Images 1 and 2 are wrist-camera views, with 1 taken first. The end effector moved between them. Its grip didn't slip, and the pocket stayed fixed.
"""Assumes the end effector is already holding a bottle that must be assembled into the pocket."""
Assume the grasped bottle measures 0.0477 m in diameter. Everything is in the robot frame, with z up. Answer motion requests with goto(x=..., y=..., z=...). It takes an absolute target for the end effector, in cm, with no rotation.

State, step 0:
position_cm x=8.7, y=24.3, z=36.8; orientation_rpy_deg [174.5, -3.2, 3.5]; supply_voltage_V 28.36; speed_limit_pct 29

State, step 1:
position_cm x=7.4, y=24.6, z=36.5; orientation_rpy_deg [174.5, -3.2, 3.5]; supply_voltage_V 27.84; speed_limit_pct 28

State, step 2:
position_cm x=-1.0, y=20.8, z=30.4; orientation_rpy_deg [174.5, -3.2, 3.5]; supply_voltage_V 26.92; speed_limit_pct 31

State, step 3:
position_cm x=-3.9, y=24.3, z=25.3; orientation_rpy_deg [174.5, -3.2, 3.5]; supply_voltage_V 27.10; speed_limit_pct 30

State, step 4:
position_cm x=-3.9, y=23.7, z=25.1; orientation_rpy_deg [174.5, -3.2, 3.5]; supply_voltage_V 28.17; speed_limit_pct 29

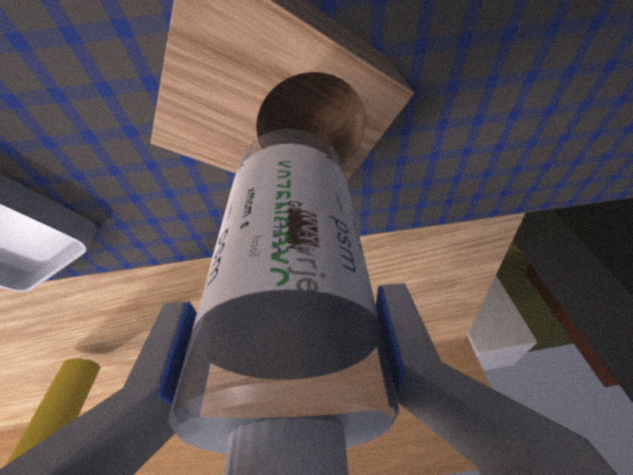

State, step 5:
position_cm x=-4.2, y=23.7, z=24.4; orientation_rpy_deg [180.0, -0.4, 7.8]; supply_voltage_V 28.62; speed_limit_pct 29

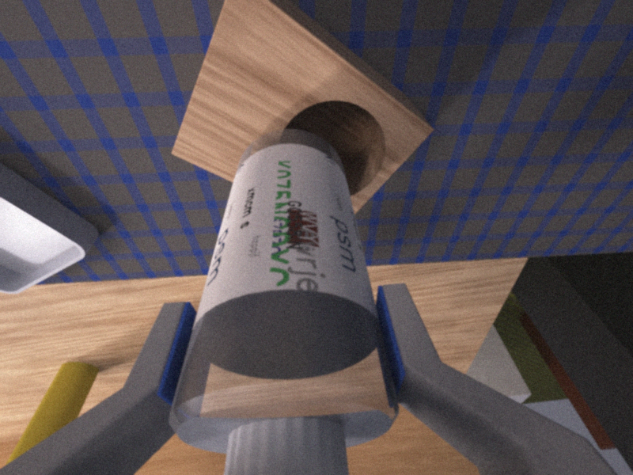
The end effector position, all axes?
x=-4.2, y=23.7, z=24.4
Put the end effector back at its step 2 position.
goto(x=-1.0, y=20.8, z=30.4)
